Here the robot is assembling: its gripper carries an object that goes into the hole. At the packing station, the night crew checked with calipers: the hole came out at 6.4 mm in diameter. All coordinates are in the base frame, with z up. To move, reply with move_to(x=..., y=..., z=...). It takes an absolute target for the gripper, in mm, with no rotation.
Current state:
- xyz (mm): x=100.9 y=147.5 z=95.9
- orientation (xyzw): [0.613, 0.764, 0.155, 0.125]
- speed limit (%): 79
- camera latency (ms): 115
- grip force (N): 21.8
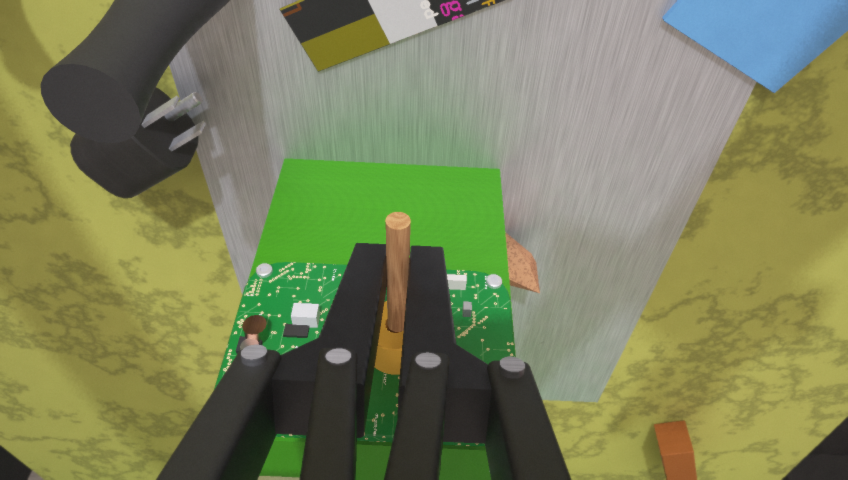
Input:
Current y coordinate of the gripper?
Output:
147.5
